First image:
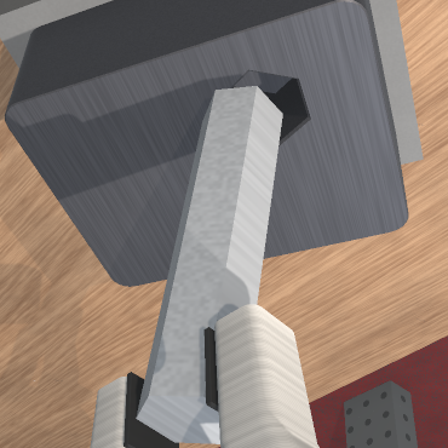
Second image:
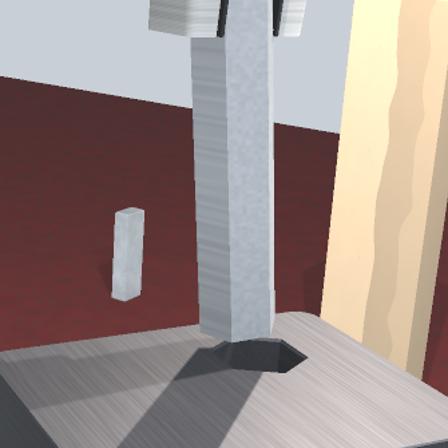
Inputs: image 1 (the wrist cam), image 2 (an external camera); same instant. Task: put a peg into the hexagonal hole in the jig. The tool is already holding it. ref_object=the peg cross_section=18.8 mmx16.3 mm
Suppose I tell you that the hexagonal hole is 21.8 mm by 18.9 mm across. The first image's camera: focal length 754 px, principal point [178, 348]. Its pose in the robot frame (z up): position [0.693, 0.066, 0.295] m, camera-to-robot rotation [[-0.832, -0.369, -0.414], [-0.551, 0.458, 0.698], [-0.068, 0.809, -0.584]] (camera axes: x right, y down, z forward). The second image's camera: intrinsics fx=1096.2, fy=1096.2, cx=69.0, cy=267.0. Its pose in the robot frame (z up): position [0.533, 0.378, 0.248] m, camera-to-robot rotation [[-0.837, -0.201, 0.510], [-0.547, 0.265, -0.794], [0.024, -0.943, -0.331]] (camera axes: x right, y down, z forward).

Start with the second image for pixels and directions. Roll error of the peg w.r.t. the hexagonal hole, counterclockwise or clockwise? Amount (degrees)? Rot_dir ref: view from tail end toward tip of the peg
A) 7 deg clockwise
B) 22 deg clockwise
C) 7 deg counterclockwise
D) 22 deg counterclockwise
D

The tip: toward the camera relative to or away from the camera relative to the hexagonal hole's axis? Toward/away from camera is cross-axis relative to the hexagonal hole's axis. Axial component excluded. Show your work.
The second image: tip at [237, 325], hexagonal hole at [258, 353]
The first image: tip at [242, 117], hexagonal hole at [263, 110]
Let g be the gap along the axis, d the offset away from the second image's camera, and s the offset to the right in the second image
s ≈ -5.4 mm
In the second image it looks 6.1 mm out along the axis: 0.92 g + 0.39 d = 6.1
In the first image it looks 1.3 mm out along the axis: 0.6 g - 0.77 d + 0.22 s = 1.3
Solving: g = 6.0 mm, d = 1.5 mm
Final answer: Away

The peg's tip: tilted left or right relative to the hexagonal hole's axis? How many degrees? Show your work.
Tip at [237, 325]
50 mm back along its center line: [233, 117]
If it were straight, that would be at [254, 115]
The difference has a component of 20.4 px left
At about 4.6 px/mm, that's 20.4 / 4.6 = 4.4 mm
Its tail end leans asin(4.4 / 50) = 5° that way, so its tip points right
Final answer: Right, 5 deg

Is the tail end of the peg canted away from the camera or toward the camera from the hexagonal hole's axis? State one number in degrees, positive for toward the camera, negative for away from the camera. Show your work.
Tip at [237, 325]
50 mm back along its center line: [233, 117]
If it were straight, that would be at [254, 115]
The difference has a component of 2.5 px toward the camera
At about 0.9 px/mm, that's 2.5 / 0.9 = 2.8 mm
Its tail end leans asin(2.8 / 50) = 3° that way, so its tip points away from the camera
Final answer: 3

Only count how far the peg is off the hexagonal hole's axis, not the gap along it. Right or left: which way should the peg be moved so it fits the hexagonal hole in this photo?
right

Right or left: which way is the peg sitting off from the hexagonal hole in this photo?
left
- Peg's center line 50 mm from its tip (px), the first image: [211, 286]
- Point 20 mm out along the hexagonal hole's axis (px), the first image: [263, 167]
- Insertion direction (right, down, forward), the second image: [-0.02, 0.94, 0.33]
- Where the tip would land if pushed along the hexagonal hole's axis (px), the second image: [235, 349]
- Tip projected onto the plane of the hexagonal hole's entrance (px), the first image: [242, 101]

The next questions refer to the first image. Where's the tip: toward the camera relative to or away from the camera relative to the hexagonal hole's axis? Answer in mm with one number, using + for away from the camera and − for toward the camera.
-2.7

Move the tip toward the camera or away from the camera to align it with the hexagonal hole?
Away

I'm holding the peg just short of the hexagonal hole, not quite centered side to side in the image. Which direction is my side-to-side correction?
Rightward.

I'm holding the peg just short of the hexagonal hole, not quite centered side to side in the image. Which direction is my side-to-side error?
Leftward.
